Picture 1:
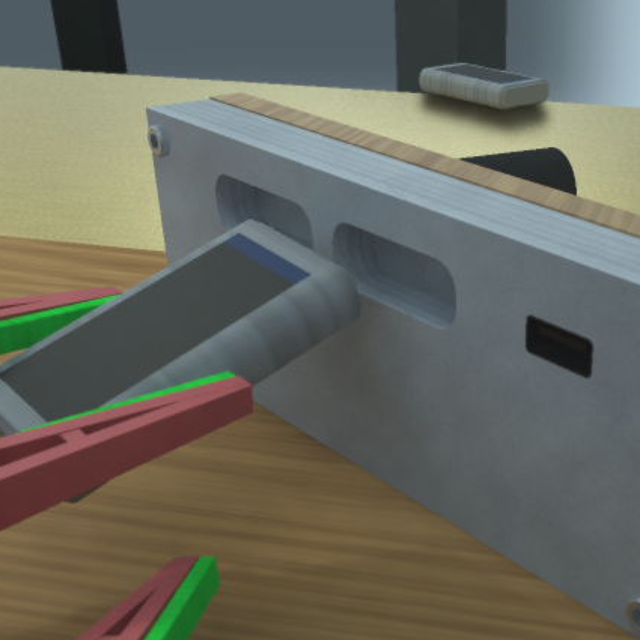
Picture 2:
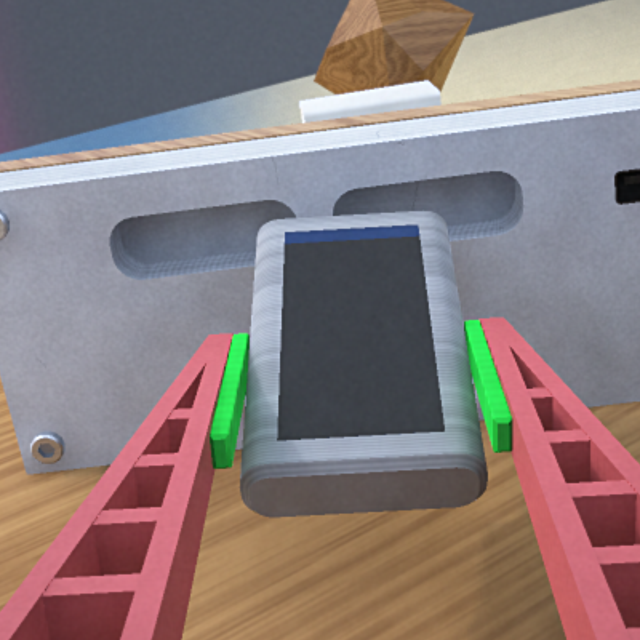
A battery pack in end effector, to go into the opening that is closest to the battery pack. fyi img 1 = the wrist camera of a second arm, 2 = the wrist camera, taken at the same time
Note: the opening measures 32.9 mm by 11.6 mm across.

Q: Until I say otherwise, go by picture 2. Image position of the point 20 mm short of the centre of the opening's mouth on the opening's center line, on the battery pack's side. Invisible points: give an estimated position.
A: (438, 248)
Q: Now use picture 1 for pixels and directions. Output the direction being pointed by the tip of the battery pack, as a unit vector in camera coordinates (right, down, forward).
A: [0.72, -0.58, 0.40]
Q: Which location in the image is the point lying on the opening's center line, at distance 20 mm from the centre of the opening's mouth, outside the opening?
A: (287, 302)
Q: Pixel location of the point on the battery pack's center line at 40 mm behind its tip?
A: (101, 391)
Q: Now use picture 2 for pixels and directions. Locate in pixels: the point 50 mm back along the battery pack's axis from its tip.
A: (362, 461)
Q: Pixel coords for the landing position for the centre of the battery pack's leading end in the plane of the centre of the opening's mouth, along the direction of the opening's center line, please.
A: (351, 222)
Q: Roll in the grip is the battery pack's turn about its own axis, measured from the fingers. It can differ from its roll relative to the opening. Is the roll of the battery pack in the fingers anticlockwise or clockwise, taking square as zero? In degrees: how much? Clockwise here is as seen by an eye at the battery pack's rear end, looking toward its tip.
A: 0 deg
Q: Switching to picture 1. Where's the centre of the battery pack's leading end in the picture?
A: (307, 263)
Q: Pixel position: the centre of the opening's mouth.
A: (391, 274)
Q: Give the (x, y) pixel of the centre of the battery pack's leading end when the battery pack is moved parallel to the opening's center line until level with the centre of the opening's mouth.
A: (343, 254)
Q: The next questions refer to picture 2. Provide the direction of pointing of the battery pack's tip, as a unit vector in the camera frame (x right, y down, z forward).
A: [-0.03, -0.63, 0.78]
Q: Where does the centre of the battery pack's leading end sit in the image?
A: (352, 235)
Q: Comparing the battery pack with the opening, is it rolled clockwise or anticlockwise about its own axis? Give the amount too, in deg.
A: Clockwise, 4 deg
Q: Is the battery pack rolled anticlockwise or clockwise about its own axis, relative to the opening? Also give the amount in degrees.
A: Clockwise, 4 deg
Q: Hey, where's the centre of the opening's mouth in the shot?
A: (428, 212)
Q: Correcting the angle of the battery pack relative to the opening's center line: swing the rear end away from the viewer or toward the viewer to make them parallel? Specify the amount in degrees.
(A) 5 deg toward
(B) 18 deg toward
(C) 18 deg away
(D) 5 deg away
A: B
